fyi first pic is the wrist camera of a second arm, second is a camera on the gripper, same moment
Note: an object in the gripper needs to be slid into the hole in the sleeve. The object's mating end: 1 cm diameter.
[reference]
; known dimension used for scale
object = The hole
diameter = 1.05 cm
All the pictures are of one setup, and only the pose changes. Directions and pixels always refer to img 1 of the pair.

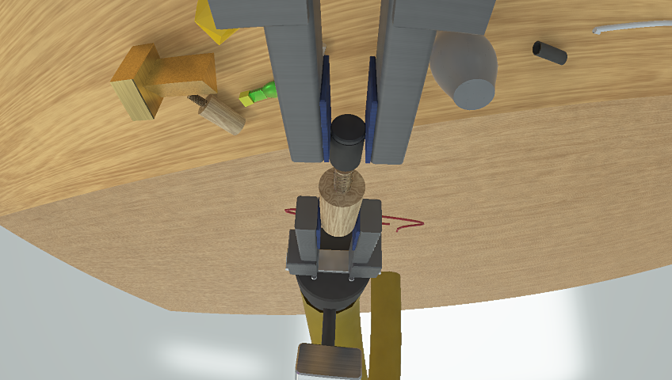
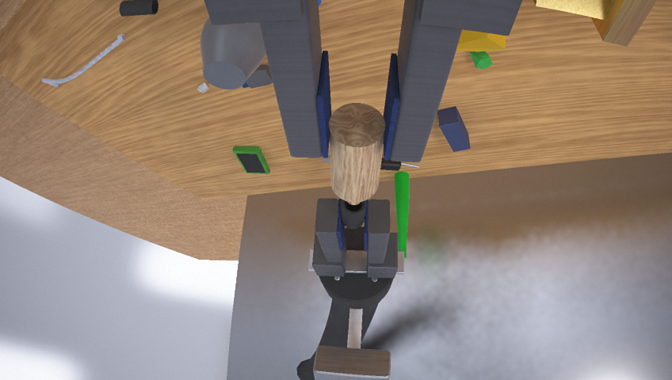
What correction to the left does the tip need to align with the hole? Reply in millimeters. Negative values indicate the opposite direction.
0.0
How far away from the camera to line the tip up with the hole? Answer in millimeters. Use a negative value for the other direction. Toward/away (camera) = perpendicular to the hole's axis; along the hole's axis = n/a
0.0
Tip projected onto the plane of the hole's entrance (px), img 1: x=345, y=158
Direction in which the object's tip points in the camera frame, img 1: [0.04, -0.46, -0.89]
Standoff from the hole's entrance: 7.2 mm

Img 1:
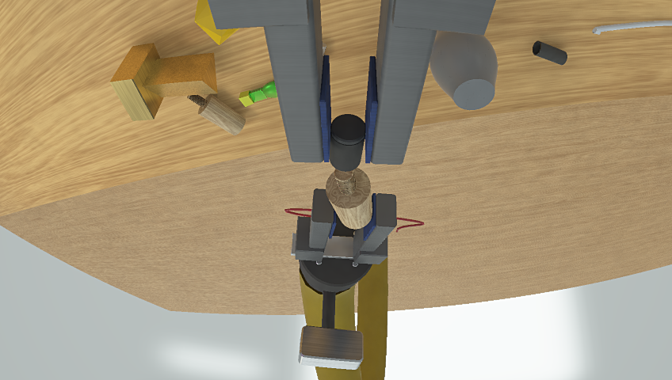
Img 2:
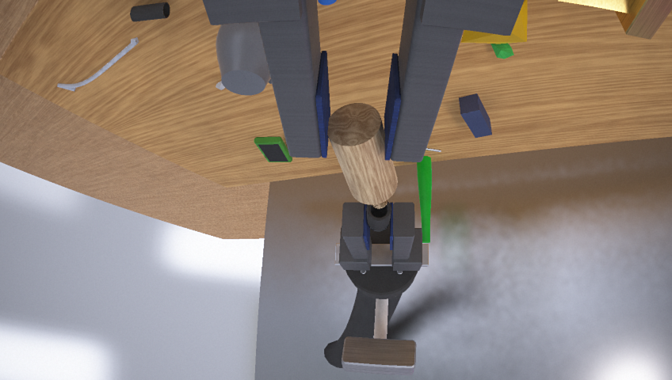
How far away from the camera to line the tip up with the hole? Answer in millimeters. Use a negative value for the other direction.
0.0
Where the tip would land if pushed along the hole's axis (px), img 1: x=345, y=158
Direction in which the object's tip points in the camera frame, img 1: [-0.14, -0.35, -0.92]
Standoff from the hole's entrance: 12.9 mm

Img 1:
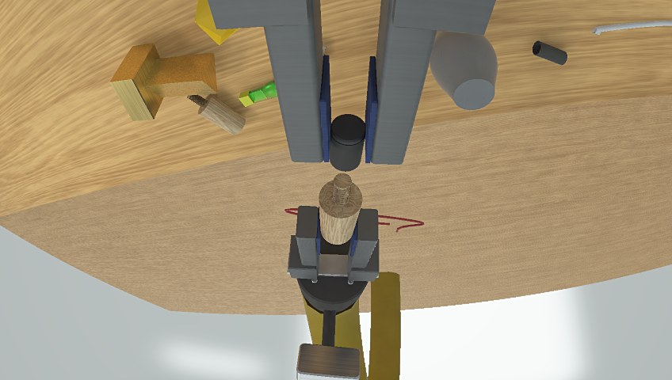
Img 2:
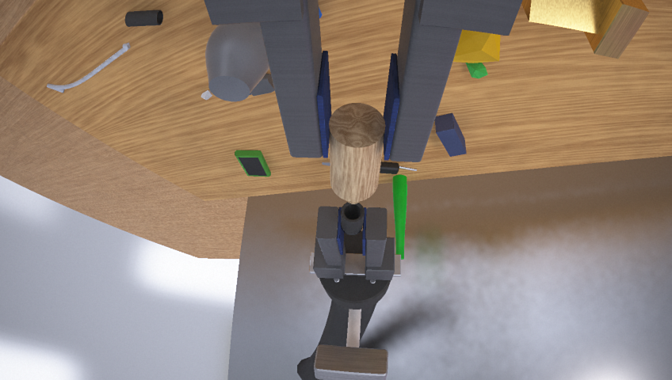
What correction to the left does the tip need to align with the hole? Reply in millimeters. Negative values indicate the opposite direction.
0.0
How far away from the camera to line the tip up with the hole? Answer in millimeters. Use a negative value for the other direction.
0.0
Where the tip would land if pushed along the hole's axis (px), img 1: x=345, y=158
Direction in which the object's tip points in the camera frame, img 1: [0.04, -0.46, -0.88]
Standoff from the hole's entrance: 21.8 mm
